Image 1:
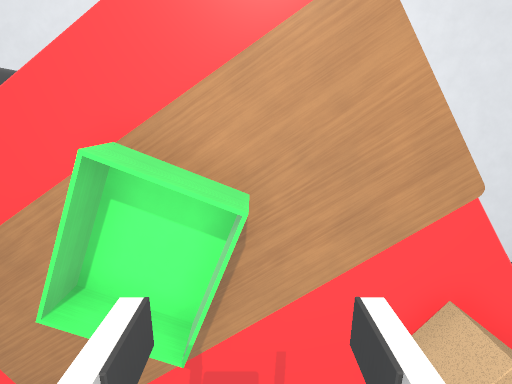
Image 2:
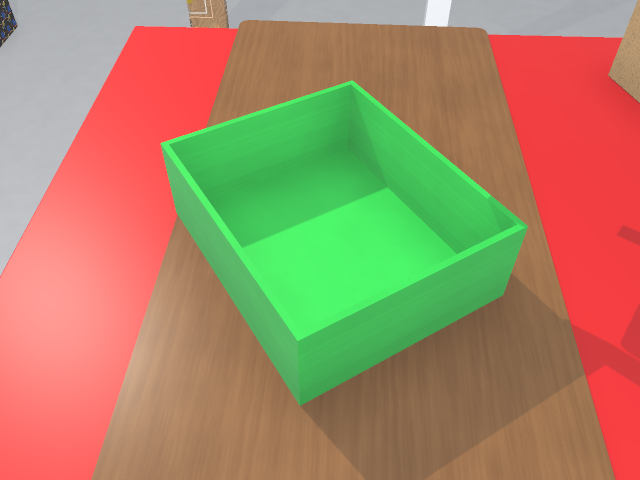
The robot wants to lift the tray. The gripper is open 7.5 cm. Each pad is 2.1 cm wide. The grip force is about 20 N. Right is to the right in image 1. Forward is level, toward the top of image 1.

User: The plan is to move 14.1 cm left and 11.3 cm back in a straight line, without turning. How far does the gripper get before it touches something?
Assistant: All the way
